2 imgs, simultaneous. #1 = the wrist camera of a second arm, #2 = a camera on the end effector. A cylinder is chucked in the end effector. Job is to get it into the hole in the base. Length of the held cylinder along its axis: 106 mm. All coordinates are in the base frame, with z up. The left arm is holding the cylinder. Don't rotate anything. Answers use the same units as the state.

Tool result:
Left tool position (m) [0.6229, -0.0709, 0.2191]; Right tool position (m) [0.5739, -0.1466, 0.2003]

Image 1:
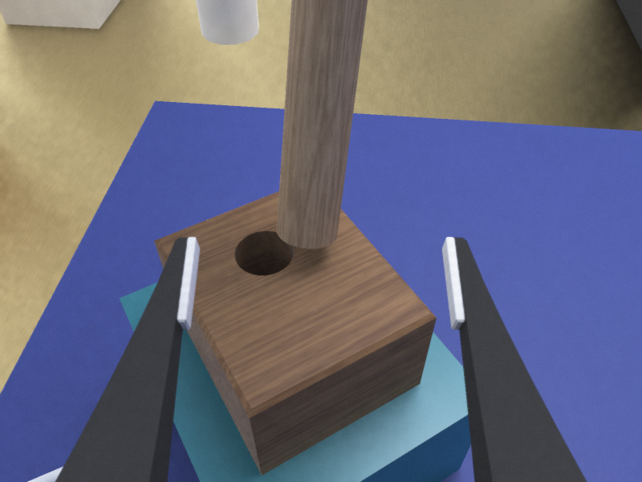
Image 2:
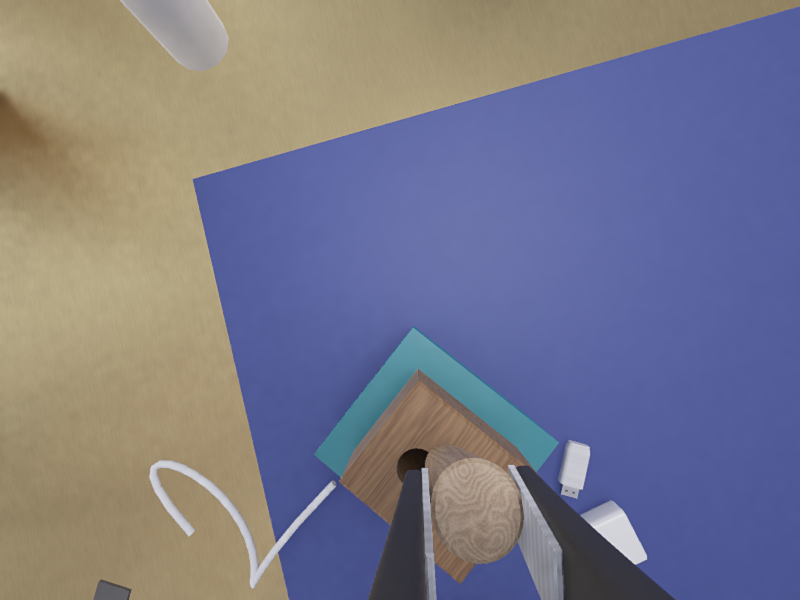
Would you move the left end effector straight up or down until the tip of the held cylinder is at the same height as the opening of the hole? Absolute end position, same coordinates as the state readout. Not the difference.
[0.6229, -0.0709, 0.2090]
